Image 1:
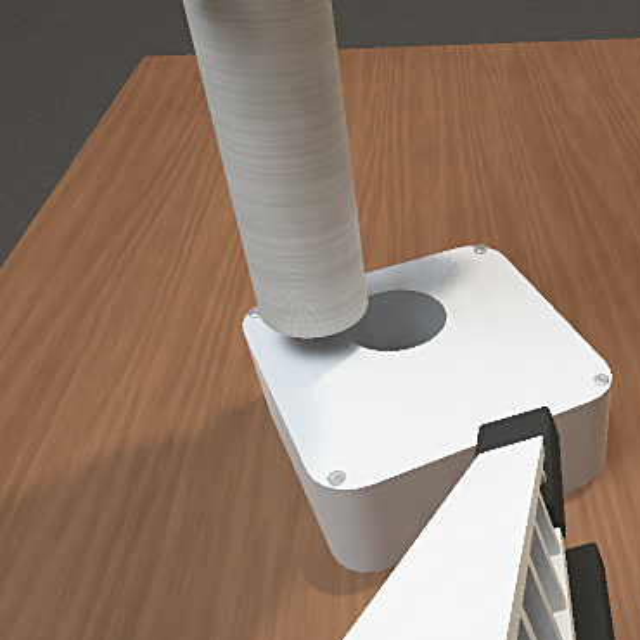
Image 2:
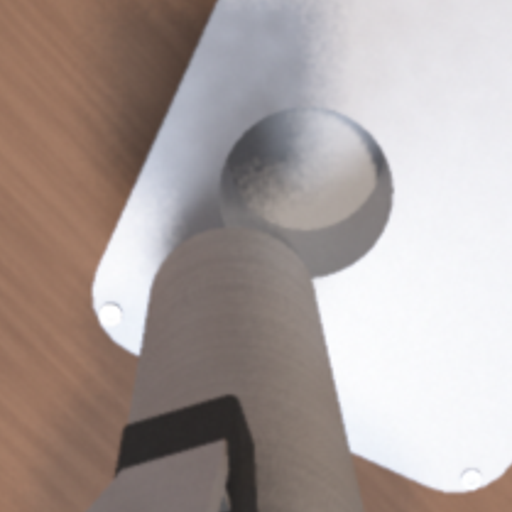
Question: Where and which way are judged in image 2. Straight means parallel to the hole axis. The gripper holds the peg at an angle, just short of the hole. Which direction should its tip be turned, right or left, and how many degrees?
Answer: Right, 3 degrees
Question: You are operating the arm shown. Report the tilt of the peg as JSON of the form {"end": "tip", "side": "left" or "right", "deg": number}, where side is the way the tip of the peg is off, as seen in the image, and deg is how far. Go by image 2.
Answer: {"end": "tip", "side": "left", "deg": 3}
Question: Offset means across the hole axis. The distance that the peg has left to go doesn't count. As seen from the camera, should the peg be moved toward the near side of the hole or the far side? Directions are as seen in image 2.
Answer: near
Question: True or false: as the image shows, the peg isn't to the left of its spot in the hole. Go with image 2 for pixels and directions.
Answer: False
